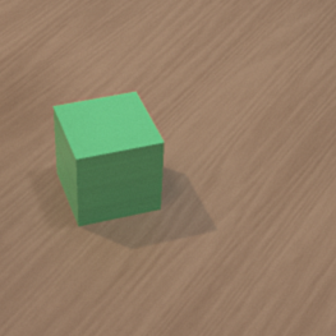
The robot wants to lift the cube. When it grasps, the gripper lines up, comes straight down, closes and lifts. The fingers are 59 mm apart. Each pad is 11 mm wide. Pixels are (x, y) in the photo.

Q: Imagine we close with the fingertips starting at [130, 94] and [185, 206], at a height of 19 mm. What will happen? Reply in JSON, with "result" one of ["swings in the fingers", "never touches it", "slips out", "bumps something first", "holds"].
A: {"result": "holds"}
